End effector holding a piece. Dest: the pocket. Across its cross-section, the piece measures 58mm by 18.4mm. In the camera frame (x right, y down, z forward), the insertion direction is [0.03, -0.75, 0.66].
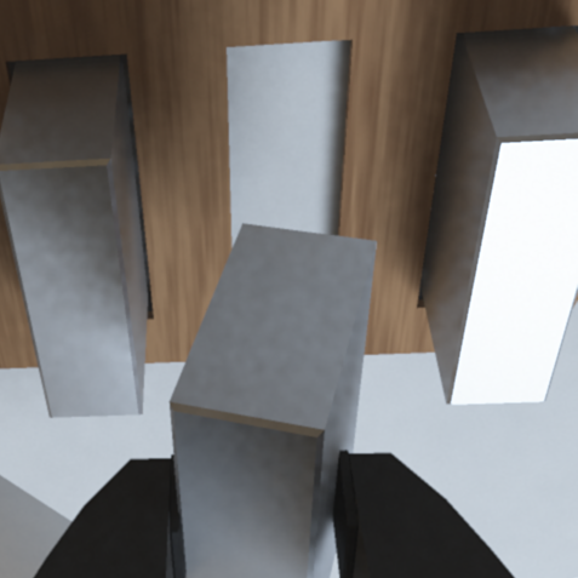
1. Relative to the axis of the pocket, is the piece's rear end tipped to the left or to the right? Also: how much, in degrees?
Left, 16 degrees
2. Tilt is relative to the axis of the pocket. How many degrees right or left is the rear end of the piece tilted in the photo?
16° left.
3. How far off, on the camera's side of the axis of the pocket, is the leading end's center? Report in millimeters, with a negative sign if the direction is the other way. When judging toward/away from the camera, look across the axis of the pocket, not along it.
+2.0
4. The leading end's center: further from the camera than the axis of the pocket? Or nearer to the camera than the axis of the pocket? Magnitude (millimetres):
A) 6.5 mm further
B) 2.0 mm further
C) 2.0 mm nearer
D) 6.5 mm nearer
C
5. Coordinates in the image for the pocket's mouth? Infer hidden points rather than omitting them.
[286, 193]
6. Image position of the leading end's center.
[301, 378]
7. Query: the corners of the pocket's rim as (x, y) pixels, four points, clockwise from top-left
[226, 47], [352, 39], [334, 311], [233, 315]
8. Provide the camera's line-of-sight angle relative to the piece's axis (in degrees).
46 degrees
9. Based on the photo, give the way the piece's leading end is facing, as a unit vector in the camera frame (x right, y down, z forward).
[0.31, -0.73, 0.61]
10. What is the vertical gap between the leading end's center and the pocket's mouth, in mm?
51.3 mm
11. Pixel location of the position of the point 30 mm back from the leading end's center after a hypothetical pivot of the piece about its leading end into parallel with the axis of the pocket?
[316, 533]
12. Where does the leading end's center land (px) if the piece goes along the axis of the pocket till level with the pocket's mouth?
[283, 185]
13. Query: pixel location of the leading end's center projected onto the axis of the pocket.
[305, 387]
